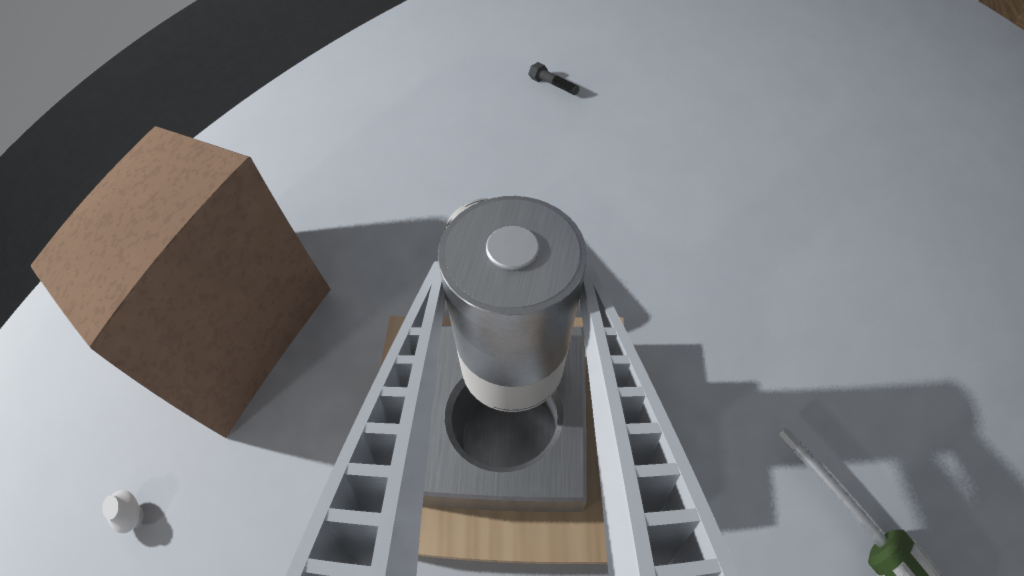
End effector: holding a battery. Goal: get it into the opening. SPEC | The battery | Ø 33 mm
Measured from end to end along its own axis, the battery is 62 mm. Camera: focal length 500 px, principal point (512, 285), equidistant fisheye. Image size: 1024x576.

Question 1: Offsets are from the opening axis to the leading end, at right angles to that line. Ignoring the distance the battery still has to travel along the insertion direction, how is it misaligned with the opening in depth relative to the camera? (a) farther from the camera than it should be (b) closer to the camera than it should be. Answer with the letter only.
a

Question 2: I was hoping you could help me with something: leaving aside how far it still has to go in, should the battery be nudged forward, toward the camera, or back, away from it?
forward

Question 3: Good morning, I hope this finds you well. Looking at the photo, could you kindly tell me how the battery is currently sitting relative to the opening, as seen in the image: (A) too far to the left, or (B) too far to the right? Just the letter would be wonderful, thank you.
B

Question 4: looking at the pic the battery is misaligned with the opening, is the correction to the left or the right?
to the left

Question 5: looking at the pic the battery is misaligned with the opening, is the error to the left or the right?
to the right

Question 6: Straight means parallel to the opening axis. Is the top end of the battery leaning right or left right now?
Right

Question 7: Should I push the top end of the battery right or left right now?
Left

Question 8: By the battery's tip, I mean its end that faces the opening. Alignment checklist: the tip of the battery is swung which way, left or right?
left
